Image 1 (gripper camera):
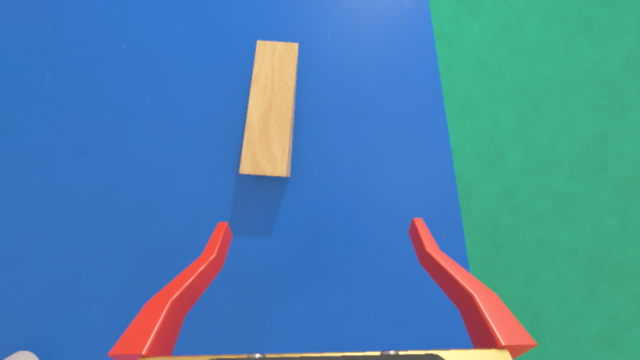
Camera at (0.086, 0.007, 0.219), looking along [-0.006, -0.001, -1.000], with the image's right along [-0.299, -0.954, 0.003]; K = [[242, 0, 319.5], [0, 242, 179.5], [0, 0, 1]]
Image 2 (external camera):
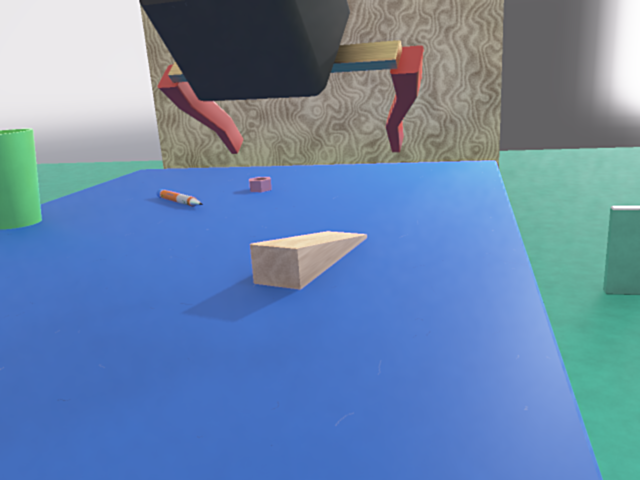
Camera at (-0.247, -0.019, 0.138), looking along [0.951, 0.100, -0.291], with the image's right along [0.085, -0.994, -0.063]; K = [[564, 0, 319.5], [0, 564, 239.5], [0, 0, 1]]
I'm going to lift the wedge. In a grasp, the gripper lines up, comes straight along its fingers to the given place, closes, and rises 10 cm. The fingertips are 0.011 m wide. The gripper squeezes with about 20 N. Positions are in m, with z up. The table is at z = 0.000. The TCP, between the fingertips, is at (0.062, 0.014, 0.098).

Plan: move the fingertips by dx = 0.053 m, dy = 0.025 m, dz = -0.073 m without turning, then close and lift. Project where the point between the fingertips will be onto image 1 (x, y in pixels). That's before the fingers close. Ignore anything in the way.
(270, 154)

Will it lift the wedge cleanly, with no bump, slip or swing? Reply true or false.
true

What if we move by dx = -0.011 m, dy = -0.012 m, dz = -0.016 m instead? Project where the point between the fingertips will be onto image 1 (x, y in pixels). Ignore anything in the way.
(346, 234)

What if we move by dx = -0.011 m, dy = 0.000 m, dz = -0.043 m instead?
(324, 229)
